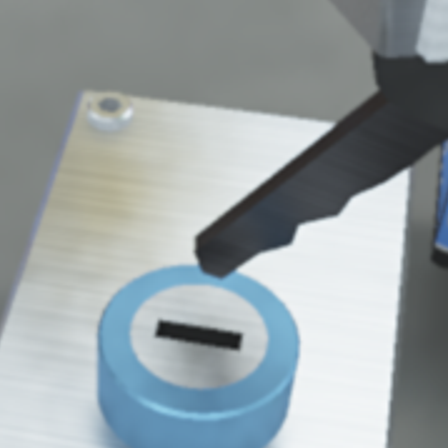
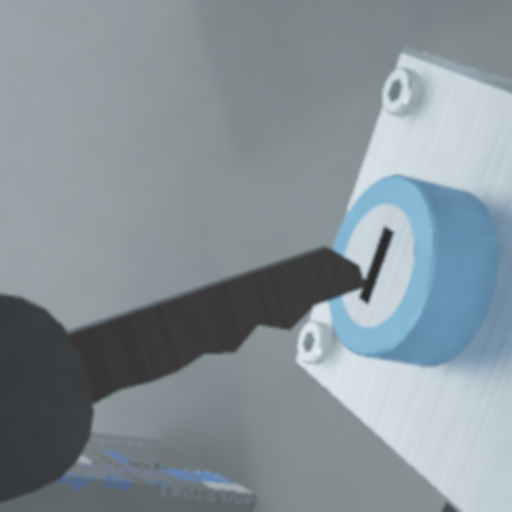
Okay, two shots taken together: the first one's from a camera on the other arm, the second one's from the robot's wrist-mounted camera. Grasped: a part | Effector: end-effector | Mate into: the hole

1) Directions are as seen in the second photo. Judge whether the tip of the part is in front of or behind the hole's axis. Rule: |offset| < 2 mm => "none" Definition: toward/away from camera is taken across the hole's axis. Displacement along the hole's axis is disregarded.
In front
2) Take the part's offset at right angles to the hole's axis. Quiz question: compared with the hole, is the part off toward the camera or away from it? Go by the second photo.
Toward it
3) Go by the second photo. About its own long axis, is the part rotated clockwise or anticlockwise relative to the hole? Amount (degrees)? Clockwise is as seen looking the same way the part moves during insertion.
Anticlockwise, 13°
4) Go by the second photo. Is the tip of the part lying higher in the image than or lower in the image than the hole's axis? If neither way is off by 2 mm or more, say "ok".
ok
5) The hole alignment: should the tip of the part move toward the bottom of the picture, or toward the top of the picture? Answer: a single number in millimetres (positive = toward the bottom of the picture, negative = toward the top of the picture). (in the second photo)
-1.4
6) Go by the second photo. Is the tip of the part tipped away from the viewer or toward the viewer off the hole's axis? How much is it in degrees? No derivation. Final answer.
Toward, 15°
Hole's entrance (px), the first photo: (198,335)
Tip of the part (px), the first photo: (212,268)
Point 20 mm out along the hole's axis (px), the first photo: (212,201)
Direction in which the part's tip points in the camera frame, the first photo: [-0.47, 0.37, 0.80]
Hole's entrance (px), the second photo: (376,265)
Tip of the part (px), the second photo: (360,275)
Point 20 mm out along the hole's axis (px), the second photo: (230,235)
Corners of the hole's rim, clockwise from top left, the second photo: (384,225), (395,231), (368,306), (358,298)
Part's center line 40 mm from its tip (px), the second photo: (25,387)
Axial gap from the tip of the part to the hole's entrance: 5.2 mm
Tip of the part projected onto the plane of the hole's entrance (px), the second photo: (397,282)
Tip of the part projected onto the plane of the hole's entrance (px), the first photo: (208,300)
